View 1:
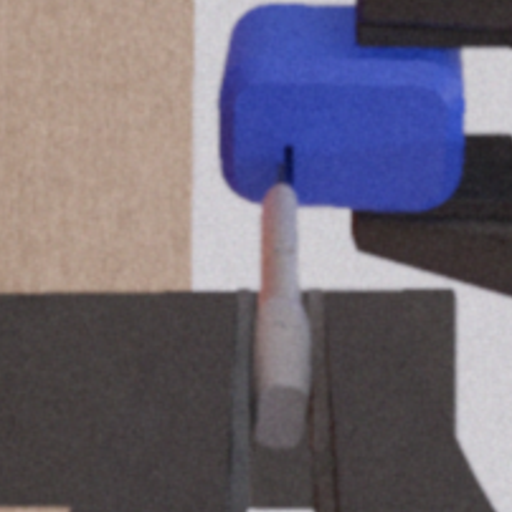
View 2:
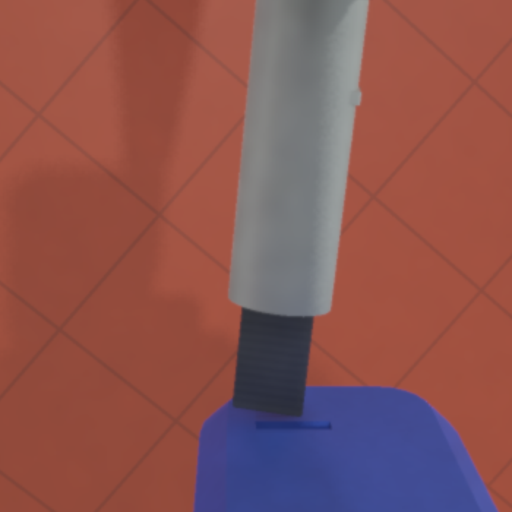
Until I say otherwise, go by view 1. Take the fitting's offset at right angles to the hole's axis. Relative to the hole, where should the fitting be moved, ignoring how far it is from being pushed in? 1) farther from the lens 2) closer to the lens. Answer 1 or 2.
2
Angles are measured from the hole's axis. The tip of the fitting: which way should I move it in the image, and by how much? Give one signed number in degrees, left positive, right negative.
-3°
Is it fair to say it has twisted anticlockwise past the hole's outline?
No
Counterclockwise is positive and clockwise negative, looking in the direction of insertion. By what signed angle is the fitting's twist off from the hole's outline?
-6°
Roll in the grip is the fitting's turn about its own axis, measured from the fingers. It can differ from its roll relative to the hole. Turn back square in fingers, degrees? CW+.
-6°
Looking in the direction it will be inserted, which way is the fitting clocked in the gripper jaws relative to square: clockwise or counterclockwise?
Clockwise
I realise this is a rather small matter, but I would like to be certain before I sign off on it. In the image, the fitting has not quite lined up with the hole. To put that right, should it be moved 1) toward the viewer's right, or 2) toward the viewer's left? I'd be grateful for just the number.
1
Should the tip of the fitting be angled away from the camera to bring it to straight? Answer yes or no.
no
